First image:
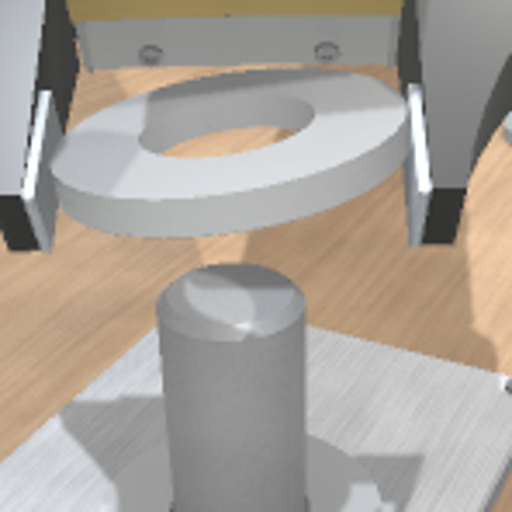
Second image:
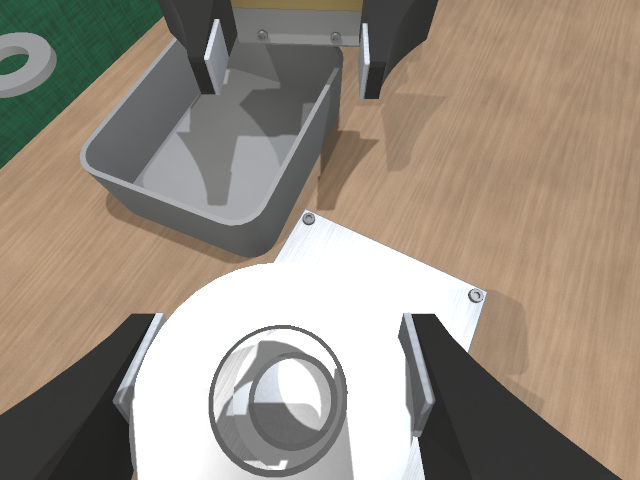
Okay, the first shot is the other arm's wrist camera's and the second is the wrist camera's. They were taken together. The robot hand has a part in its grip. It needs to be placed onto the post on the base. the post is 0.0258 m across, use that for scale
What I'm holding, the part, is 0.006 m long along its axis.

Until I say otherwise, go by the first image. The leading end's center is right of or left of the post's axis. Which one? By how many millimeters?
Right, 1.1 mm

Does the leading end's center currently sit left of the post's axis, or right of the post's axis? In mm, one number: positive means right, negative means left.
+1.1

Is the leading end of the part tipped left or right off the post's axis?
Right

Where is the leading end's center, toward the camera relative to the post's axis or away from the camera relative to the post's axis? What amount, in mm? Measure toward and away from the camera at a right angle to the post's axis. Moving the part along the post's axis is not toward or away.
Toward, 2.0 mm

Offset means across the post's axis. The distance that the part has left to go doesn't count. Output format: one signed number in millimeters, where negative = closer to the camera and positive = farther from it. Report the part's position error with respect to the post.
-2.0
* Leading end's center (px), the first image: (232, 158)
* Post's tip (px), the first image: (230, 291)
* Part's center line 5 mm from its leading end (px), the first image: (227, 129)
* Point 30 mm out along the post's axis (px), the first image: (224, 124)
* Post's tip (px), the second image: (292, 399)
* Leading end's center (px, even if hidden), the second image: (279, 394)
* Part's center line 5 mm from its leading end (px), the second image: (279, 394)
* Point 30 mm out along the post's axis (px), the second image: (282, 405)
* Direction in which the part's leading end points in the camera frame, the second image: [-0.12, 0.39, 0.91]
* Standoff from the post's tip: 24.9 mm
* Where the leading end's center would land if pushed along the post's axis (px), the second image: (288, 391)
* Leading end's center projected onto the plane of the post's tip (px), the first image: (236, 297)
